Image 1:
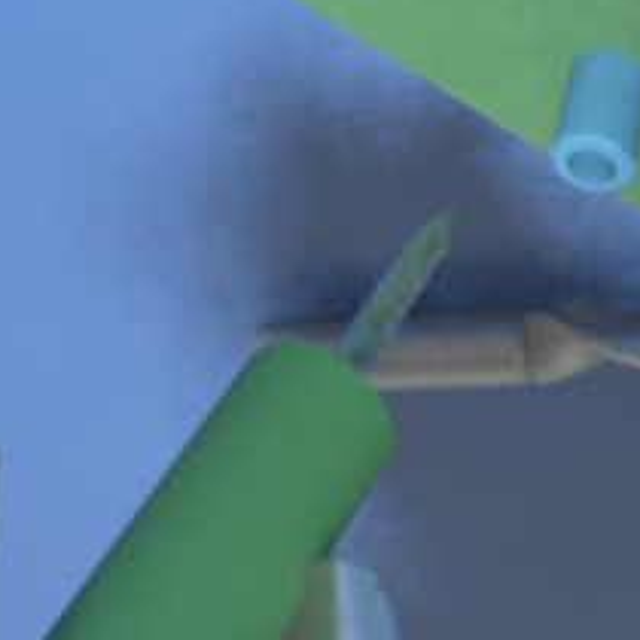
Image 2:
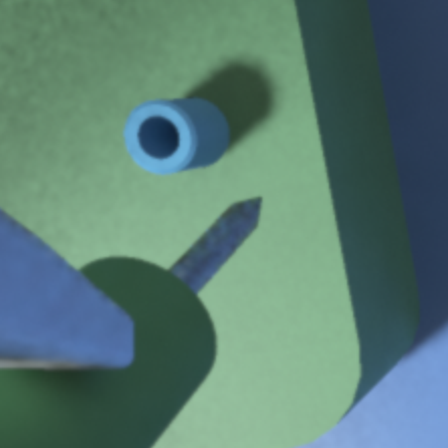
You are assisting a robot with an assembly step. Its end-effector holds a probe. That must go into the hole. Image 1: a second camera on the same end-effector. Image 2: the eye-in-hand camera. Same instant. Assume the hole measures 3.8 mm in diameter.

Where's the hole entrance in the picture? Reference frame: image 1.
[591, 166]
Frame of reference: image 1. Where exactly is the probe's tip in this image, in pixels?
[452, 210]
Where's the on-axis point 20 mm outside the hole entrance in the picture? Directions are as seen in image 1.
[542, 390]
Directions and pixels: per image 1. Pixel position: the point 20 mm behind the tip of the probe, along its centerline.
[343, 370]
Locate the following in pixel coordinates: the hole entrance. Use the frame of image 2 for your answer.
[158, 137]
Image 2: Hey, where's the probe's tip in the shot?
[260, 198]
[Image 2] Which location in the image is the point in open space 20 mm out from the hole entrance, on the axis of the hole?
[55, 150]
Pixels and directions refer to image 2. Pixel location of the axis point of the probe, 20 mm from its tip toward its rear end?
[164, 301]
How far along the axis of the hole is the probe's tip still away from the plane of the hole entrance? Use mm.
3.4 mm
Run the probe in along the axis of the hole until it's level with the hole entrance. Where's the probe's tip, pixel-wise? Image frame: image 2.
[271, 195]
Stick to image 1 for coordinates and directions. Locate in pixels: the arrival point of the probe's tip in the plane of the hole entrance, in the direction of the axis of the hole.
[461, 176]
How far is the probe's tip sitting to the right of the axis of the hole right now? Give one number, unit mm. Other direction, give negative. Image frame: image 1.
-9.4
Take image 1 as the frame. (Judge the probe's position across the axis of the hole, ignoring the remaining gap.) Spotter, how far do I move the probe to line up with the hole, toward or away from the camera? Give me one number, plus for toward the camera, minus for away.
+5.6 mm
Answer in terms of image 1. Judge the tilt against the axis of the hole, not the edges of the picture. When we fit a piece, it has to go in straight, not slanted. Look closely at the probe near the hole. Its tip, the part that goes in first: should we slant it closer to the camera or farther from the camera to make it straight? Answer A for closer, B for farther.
A
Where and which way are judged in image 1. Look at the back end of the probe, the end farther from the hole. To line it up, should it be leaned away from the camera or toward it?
Away
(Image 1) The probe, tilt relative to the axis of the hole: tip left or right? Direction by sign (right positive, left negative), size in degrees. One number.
+12
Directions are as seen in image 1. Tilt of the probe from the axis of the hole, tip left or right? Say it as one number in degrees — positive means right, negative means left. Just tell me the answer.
+12
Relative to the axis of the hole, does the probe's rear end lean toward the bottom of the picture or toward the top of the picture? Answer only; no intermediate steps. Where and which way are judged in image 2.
Down
